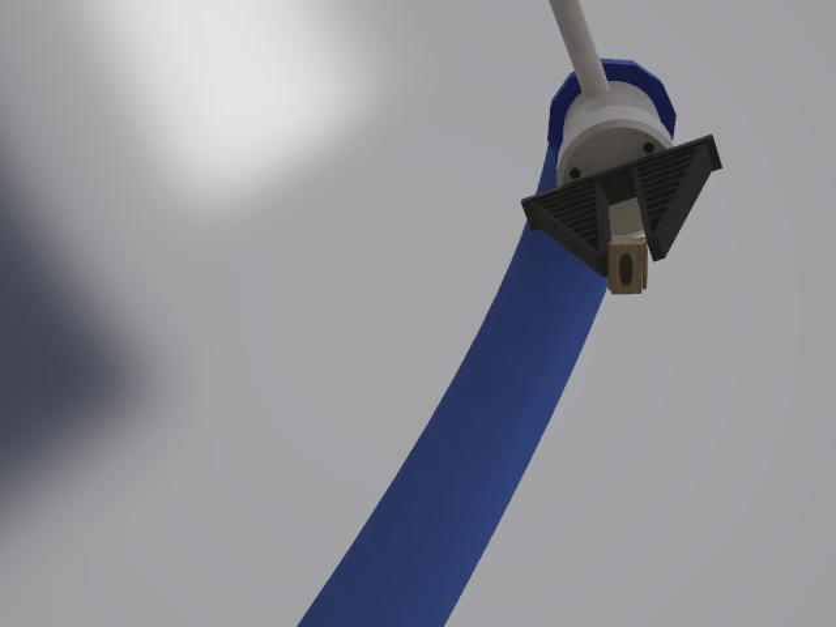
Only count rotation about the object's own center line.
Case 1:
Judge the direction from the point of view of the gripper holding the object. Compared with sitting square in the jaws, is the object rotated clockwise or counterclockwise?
Counterclockwise

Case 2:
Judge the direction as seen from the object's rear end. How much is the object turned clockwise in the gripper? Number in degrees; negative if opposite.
-17
